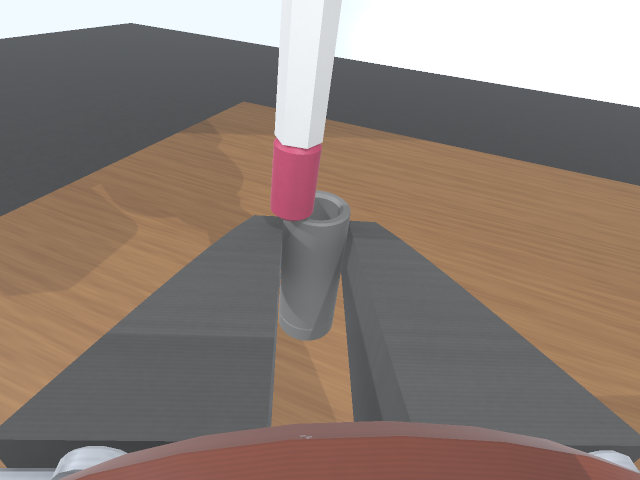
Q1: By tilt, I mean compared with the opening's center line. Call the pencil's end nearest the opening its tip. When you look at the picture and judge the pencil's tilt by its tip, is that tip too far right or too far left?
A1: The tip is too far left.
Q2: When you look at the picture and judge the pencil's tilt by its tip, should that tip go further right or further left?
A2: The tip should go further right.
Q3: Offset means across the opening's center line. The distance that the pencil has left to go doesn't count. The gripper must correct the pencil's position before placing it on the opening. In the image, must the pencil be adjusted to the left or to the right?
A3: To the right
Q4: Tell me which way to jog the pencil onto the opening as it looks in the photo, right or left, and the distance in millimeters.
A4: Right, 4.9 millimeters
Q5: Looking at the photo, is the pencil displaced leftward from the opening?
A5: Yes
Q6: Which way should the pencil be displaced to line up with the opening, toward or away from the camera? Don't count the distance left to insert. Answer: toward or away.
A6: away
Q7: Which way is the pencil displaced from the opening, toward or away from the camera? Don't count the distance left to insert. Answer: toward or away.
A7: toward
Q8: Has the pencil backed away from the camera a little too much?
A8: No
